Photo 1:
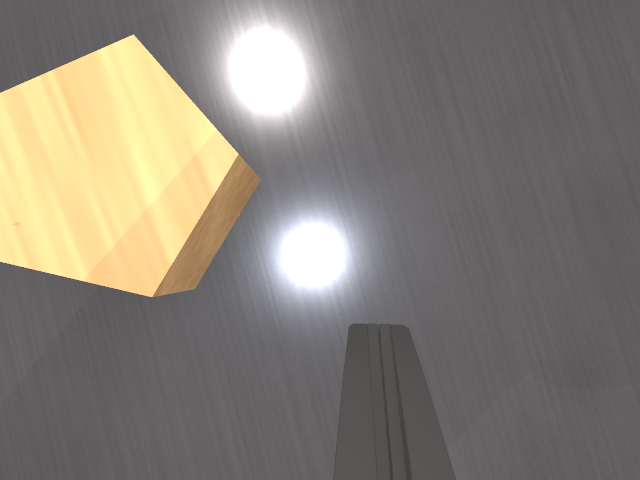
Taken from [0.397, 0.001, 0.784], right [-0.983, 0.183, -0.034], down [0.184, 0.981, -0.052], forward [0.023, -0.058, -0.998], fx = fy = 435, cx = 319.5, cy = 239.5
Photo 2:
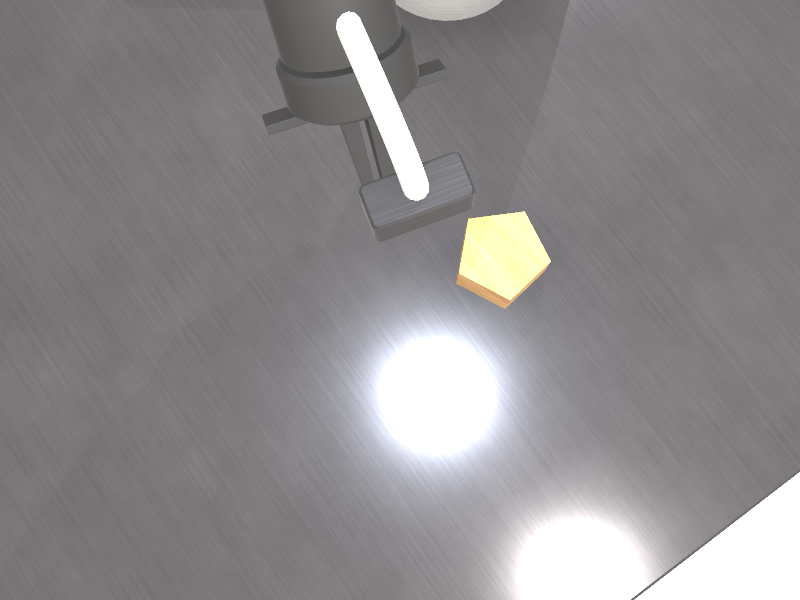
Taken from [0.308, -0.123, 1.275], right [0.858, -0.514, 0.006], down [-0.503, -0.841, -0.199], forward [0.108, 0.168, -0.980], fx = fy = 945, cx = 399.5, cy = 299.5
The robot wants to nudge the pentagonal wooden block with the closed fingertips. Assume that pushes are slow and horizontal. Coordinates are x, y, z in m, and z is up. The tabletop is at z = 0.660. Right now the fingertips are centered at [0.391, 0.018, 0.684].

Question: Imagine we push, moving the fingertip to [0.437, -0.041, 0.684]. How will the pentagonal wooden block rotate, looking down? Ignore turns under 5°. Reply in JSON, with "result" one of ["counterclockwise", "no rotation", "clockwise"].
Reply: {"result": "counterclockwise"}
